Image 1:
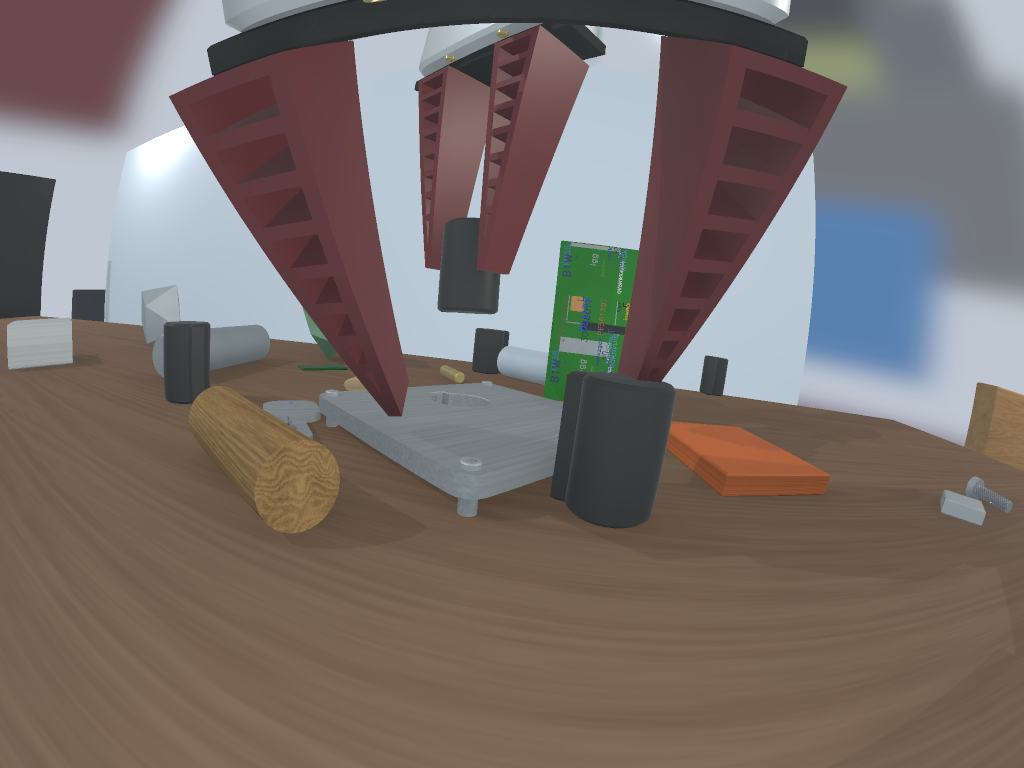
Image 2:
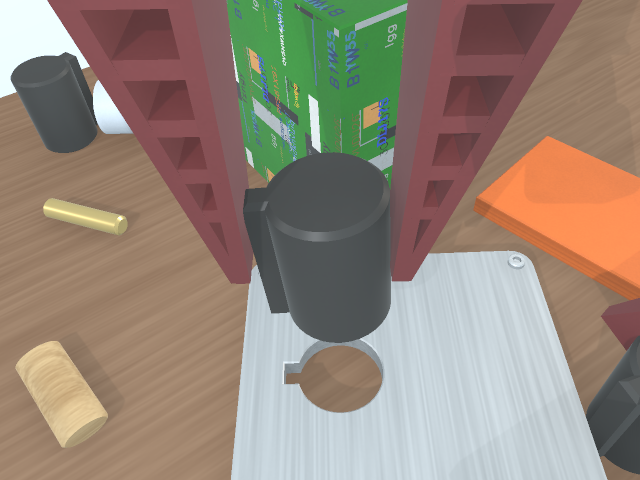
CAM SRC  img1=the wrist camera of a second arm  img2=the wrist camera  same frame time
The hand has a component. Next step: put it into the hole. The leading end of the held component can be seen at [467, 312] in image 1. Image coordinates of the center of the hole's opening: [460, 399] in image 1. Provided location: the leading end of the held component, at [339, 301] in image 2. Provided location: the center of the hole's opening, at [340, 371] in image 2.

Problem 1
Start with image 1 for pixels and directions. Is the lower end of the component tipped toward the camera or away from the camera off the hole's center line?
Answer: Toward
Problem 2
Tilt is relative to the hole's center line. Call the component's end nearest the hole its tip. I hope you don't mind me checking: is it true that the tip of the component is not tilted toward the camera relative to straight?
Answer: No
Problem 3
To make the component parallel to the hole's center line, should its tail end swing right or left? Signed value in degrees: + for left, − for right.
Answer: -2
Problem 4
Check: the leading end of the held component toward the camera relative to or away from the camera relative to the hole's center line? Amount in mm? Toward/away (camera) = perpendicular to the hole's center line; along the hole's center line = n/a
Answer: Toward, 1.2 mm
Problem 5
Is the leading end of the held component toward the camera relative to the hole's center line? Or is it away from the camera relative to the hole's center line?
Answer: Toward
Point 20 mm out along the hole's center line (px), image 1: [464, 352]
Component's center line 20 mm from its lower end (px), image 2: [332, 246]
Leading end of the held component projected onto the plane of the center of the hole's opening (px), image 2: [342, 374]
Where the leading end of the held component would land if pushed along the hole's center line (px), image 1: [459, 400]
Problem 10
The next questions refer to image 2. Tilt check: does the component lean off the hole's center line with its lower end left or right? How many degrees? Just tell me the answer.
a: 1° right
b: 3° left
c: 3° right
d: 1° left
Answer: c
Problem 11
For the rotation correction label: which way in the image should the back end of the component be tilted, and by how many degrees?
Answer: Right, 3°
